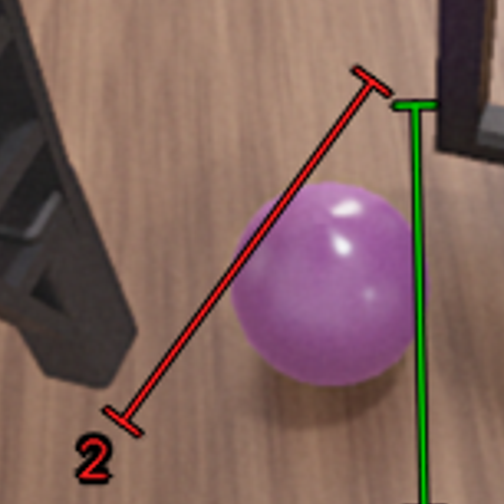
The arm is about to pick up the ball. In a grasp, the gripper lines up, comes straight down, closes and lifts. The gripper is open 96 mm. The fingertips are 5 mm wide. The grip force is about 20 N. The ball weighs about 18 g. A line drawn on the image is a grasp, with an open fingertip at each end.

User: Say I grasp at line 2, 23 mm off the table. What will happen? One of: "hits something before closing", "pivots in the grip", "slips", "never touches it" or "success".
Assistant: slips
